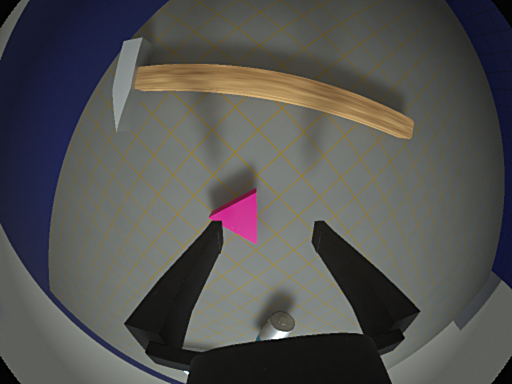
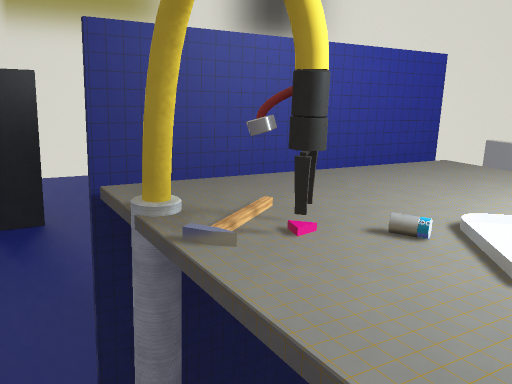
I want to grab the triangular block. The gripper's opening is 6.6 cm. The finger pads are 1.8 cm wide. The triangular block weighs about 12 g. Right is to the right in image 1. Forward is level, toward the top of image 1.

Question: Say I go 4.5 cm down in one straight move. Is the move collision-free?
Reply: No
